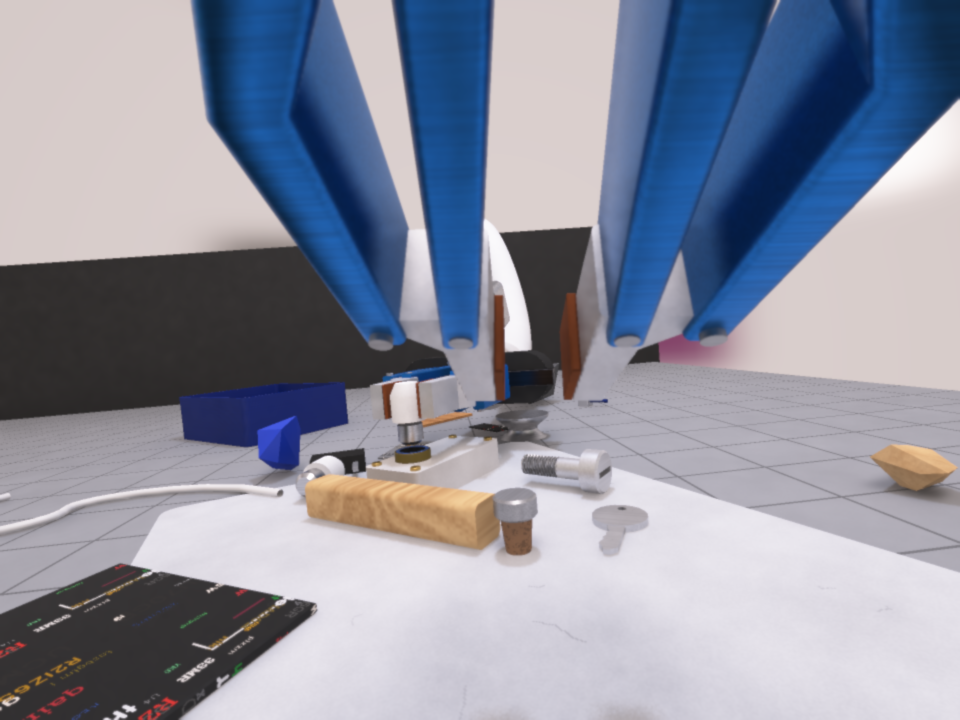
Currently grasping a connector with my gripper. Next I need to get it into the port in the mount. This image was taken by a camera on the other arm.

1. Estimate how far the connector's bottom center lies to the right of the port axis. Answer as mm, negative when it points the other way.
-0.1

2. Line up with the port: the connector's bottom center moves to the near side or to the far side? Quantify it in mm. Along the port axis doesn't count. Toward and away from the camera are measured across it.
Can't tell exactly from this view: somewhere between 4.0 mm to the near side and 8.0 mm to the far side. A closer look or another angle would help.

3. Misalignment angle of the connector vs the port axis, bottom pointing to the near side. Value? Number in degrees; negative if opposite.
0

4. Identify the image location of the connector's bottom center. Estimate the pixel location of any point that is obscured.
[411, 443]

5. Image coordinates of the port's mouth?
[412, 449]

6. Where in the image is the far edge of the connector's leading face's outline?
[411, 441]

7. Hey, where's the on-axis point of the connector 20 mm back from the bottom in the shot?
[408, 410]

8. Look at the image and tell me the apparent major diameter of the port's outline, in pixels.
26

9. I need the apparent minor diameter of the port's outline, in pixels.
6

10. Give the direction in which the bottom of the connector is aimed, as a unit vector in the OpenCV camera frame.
[0.08, 1.00, 0.05]

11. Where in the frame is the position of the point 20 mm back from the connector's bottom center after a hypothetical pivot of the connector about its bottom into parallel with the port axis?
[408, 410]

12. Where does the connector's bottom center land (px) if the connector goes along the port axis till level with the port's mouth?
[412, 449]

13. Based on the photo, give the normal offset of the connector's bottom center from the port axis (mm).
0.2
